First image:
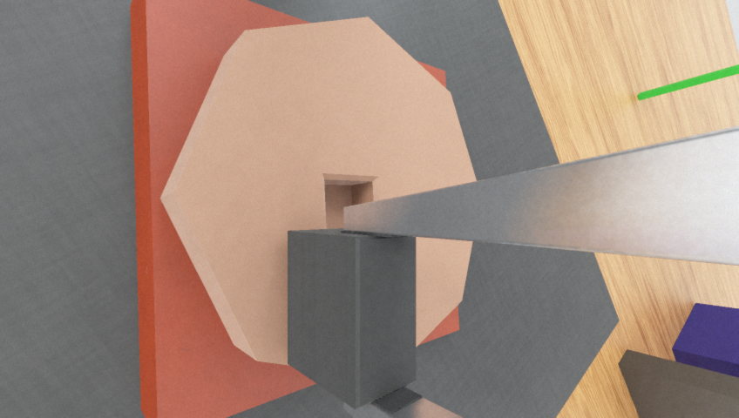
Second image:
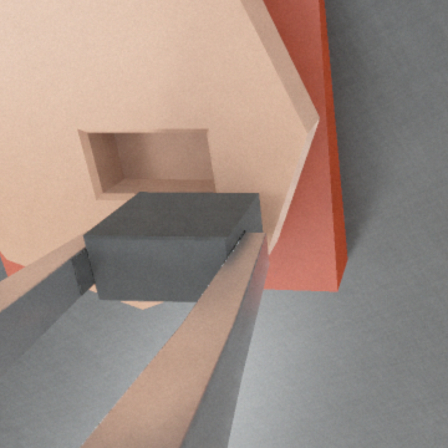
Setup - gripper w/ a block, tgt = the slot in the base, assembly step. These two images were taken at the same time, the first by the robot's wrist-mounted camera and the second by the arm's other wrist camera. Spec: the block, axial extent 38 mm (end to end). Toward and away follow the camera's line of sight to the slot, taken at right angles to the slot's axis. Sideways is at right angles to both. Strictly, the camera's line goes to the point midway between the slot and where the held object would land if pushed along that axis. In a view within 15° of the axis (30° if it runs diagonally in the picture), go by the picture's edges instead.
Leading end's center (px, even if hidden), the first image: x=316, y=291
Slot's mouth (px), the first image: x=355, y=236
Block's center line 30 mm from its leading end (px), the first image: x=371, y=309
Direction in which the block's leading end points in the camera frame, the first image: [-0.65, 0.00, 0.76]
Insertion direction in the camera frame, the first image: [-0.63, 0.05, 0.77]
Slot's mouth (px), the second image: x=150, y=166
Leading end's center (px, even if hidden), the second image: x=203, y=220
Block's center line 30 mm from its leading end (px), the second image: x=170, y=259
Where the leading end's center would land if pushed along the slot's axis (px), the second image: x=206, y=217
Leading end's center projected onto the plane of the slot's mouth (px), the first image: x=312, y=290
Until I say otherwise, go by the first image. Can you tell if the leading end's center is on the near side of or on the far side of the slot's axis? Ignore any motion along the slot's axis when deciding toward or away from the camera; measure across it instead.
Near side
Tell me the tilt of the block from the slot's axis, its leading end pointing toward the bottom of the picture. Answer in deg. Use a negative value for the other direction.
-2.8
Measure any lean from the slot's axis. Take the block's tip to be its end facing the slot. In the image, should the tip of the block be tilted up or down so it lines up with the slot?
down
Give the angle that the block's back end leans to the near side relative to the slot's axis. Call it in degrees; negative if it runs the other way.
-2.1
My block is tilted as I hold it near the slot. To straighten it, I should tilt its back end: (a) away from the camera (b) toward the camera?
b
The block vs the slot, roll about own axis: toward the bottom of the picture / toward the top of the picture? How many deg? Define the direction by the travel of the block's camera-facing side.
Up, 0.9°
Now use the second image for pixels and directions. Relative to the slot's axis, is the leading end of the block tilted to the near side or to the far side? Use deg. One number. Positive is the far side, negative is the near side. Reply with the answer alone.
3.4
